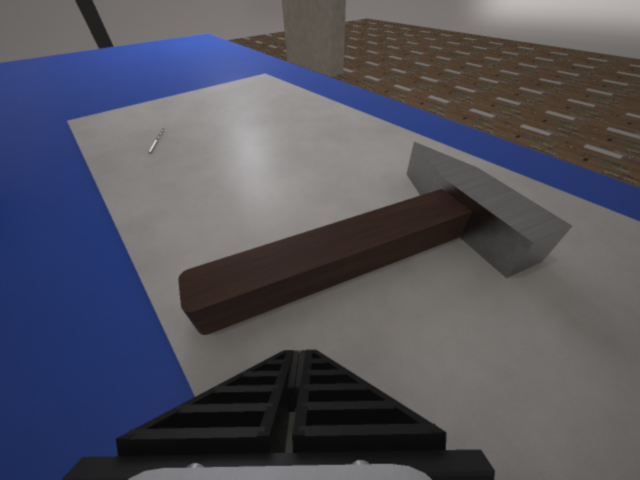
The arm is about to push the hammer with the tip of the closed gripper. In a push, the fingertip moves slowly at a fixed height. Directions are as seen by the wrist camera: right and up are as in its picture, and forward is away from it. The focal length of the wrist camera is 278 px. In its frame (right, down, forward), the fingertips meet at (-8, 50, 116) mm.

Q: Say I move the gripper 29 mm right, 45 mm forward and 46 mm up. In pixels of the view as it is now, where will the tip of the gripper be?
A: (355, 247)

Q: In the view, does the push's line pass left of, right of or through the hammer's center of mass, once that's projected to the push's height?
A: Left of it

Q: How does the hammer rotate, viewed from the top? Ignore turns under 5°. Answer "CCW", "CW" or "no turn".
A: CW
